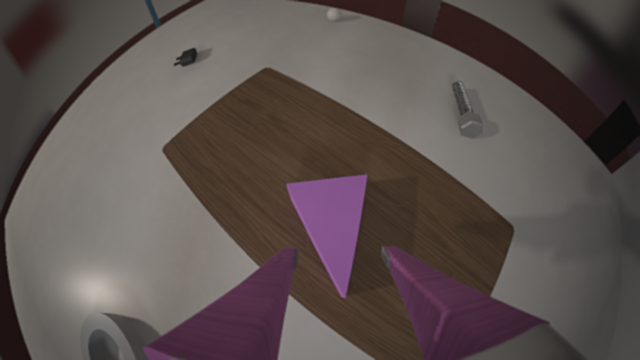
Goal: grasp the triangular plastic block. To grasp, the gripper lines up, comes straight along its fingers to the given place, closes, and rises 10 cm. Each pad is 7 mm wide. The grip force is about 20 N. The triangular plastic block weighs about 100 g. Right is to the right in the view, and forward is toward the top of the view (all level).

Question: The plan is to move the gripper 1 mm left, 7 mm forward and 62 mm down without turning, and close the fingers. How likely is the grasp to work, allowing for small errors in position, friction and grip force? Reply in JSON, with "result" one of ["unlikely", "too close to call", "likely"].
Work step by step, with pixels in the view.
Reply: Open fingertips: [305, 255] and [361, 255]
Their height above the table: 17 mm
Way in: clear.
The fingers overlap it by 23 mm from their tips.
Width at the pads: 26 mm
Once gripped, the pads press on it about 20° from head-on.
Weight: about 100 g
Center of mass: [332, 221]
The pads can hold that.
Answer: {"result": "likely"}

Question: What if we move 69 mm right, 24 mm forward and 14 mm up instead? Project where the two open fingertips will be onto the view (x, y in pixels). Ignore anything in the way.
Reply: [420, 202] and [482, 199]

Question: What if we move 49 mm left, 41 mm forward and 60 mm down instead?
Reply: [252, 215] and [304, 216]

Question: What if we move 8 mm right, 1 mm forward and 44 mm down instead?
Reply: [315, 260] and [377, 259]

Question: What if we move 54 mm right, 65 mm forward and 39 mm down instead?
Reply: [371, 180] and [422, 180]
